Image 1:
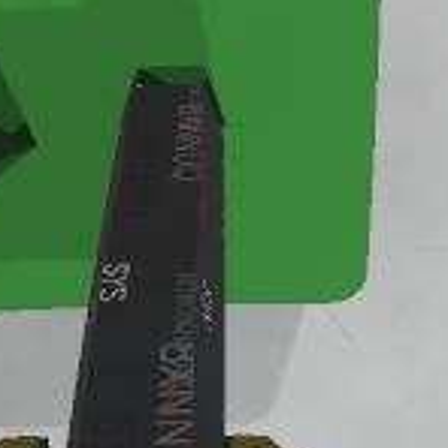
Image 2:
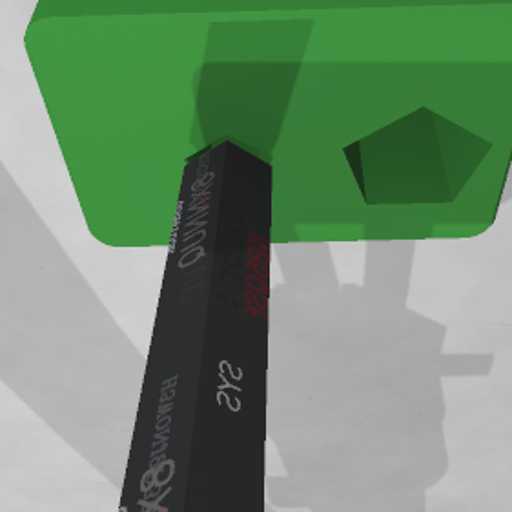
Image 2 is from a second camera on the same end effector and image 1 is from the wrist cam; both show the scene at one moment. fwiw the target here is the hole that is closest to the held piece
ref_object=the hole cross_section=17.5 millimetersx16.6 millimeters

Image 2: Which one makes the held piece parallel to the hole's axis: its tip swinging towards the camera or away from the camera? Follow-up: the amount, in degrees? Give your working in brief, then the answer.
If it were straight, the held piece would be seen about 48° from end-on
It's seen about 39° from end-on
Its rear end leans 48 - 39 = 9° towards the camera, so its tip points away from the camera
Answer: Towards, 9°
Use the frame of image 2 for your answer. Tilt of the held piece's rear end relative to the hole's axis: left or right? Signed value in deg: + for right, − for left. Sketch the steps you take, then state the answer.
Tip at [229, 173]
50 mm back along its center line: [206, 396]
If it were straight, that would be at [214, 427]
The difference has a component of 10.0 px left
At about 6.96 px/mm, that's 10.0 / 6.96 = 1.4 mm
Its rear end leans asin(1.4 / 50) = 2° that way, so its tip points right
Answer: -2
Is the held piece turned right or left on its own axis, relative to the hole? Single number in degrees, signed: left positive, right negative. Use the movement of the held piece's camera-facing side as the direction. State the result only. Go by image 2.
-2
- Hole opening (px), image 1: [170, 111]
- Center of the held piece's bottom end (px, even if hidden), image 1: [170, 121]
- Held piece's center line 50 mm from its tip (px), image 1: [153, 315]
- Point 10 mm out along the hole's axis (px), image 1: [166, 129]
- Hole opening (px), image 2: [230, 168]
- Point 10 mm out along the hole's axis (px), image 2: [228, 207]
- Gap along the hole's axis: 2.4 mm
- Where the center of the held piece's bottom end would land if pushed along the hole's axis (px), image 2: [230, 164]
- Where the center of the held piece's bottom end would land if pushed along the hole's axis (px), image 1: [171, 117]
